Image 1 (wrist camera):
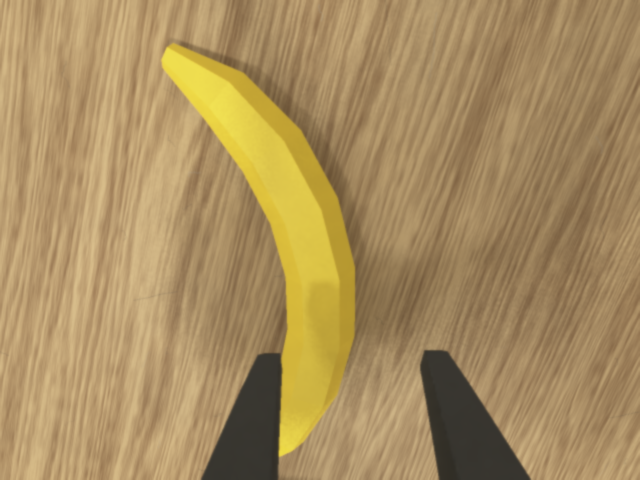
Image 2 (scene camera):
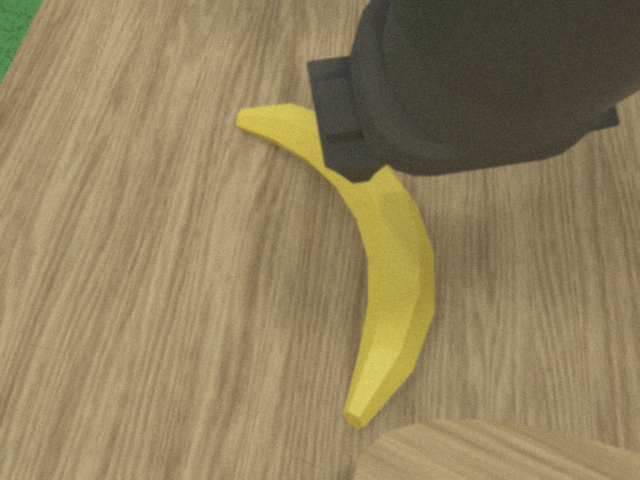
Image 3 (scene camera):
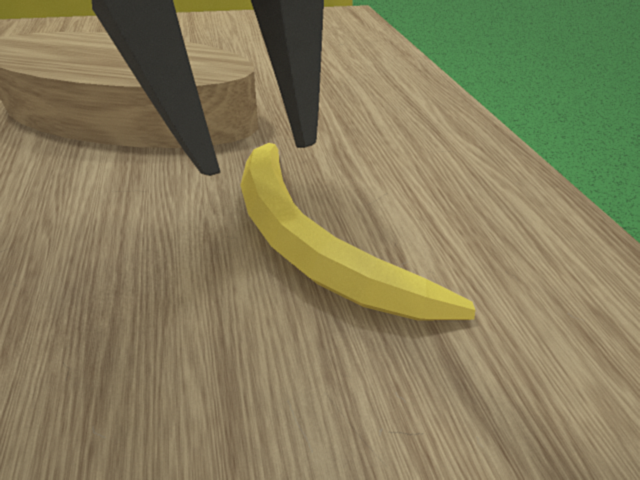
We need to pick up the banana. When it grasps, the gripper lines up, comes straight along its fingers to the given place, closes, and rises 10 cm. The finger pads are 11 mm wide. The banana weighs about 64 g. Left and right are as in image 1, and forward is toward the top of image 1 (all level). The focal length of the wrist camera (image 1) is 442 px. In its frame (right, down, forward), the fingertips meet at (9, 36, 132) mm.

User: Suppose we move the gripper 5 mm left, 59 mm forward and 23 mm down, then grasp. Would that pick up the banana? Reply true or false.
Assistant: false

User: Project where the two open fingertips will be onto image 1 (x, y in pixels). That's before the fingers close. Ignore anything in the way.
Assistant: (266, 155) and (398, 153)

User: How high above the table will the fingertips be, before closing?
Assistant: 31 mm
